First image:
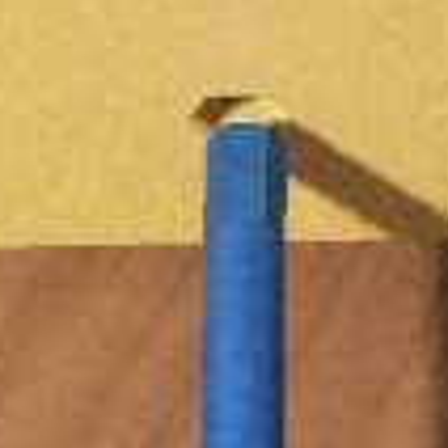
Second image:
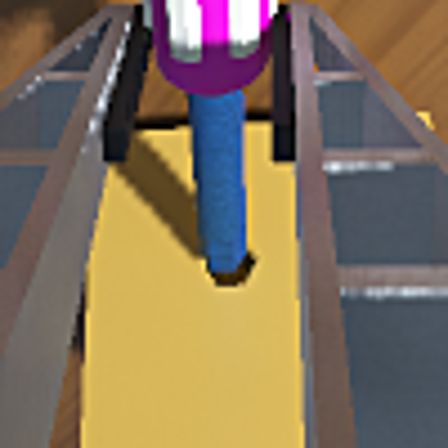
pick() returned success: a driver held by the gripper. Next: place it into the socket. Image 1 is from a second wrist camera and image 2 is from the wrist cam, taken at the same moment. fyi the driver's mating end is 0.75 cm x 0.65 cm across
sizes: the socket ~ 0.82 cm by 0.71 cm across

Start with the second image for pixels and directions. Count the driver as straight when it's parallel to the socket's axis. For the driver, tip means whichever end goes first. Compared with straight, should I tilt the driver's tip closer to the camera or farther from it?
Farther from the camera.
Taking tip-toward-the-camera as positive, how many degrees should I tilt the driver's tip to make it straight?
-2 degrees
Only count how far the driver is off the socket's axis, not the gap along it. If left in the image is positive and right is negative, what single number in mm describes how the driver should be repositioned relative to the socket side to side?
-0.8 mm
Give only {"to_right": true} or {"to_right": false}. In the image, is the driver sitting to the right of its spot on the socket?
{"to_right": false}
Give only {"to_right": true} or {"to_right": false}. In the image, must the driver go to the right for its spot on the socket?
{"to_right": true}
